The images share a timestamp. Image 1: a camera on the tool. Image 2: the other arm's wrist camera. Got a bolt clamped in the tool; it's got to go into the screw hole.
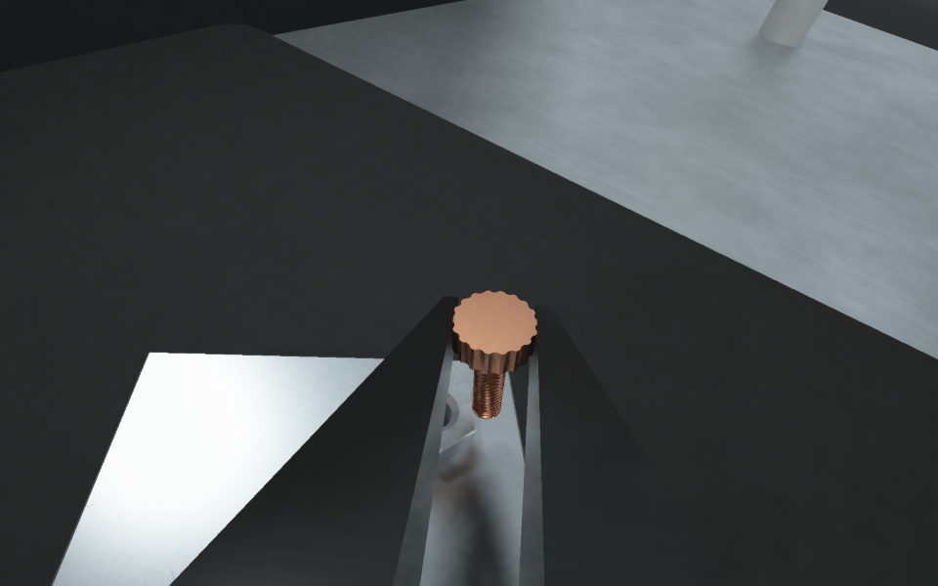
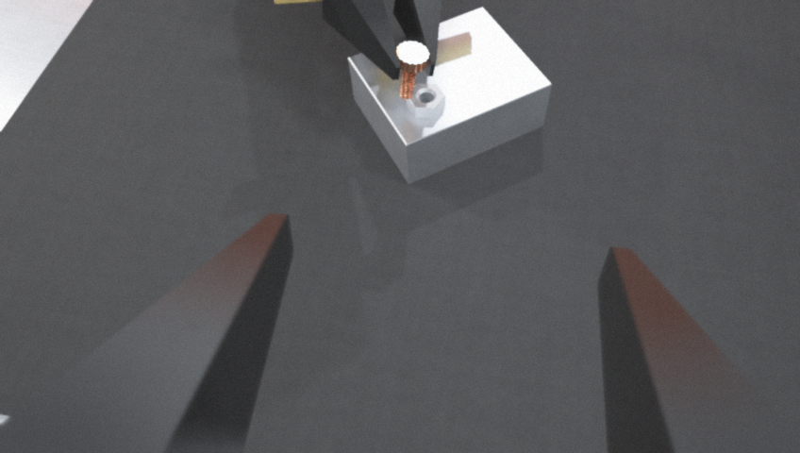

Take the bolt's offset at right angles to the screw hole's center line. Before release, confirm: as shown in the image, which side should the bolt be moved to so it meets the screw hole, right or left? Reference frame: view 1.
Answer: Left

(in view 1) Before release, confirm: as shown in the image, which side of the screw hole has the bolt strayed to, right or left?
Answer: Right
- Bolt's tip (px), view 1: (486, 407)
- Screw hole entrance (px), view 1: (435, 409)
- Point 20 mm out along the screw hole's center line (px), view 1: (450, 351)
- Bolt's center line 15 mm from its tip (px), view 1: (490, 360)
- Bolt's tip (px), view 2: (405, 95)
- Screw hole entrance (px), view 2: (426, 95)
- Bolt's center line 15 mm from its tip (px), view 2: (409, 71)
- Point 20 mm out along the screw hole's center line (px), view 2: (425, 63)
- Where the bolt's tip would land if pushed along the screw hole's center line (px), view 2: (406, 100)
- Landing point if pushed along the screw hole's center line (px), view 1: (482, 416)

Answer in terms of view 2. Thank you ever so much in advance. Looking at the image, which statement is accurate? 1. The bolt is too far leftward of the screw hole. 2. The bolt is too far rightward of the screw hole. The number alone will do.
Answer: 1
